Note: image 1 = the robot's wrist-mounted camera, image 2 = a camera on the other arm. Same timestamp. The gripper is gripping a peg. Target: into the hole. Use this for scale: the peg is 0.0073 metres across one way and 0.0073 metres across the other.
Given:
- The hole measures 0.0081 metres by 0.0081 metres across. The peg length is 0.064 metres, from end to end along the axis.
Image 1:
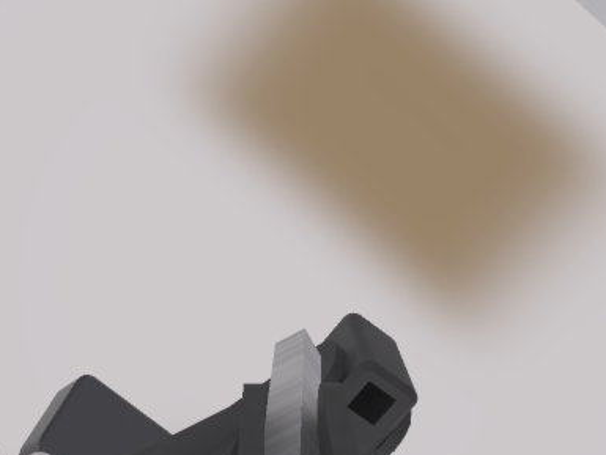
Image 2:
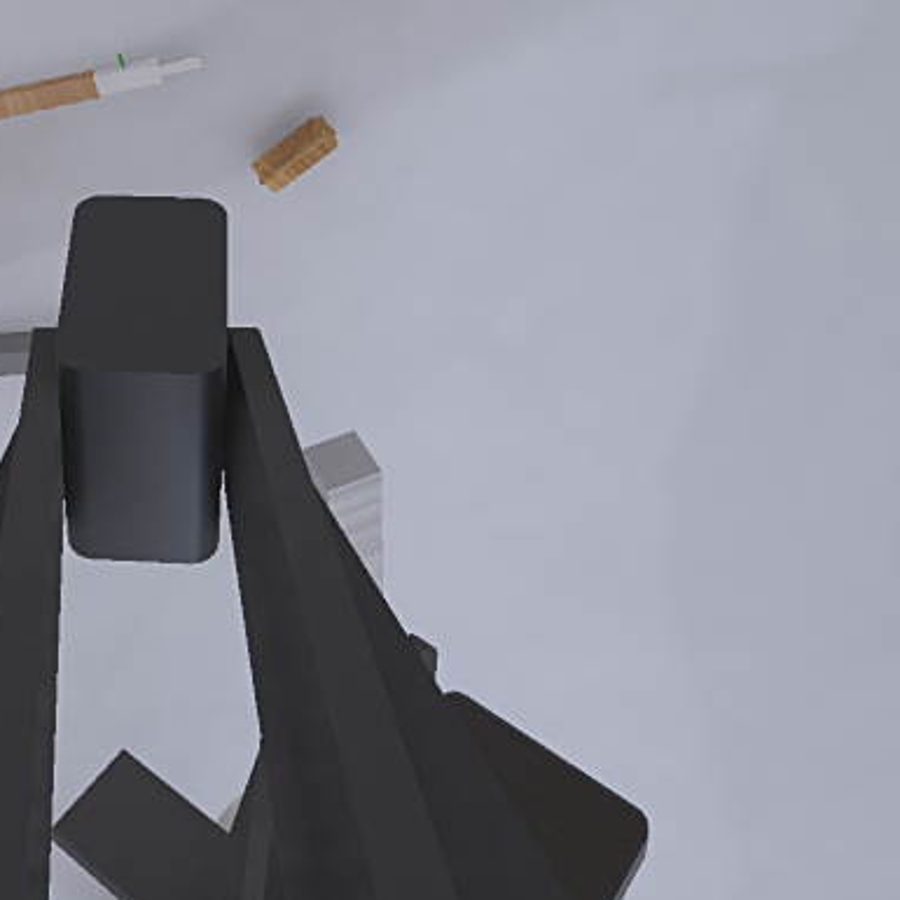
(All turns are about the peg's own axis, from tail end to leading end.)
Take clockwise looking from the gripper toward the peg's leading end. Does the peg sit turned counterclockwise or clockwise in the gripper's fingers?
counterclockwise
